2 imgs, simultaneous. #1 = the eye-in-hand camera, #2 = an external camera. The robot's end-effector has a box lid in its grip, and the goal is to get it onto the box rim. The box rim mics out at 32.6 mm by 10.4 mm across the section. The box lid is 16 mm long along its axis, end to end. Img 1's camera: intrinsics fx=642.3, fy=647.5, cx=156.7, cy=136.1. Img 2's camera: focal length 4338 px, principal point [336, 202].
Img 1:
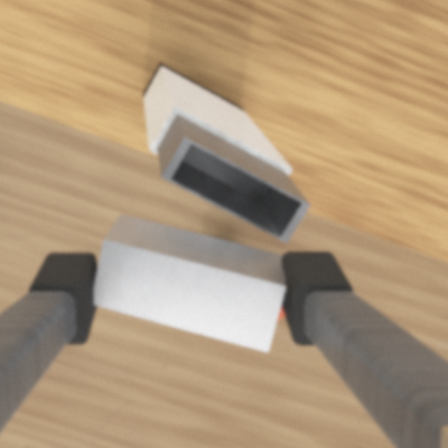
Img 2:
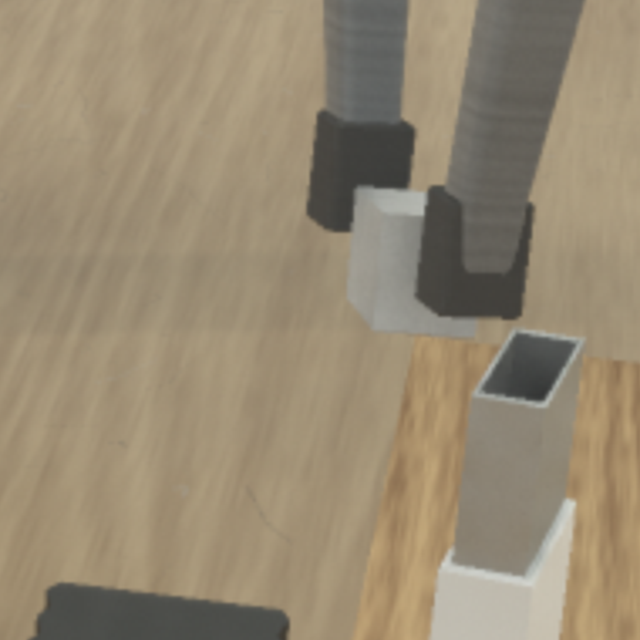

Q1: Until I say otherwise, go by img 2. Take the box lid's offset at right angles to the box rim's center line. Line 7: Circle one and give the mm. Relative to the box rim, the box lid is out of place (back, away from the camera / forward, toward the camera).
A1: Back, away from the camera, 3.9 mm
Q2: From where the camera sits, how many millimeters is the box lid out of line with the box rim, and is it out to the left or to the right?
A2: 17.7 mm, to the left
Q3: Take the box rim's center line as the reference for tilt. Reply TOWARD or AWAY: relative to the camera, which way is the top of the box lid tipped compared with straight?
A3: AWAY
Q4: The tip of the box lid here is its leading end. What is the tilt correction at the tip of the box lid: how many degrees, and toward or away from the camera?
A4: 11° away from the camera
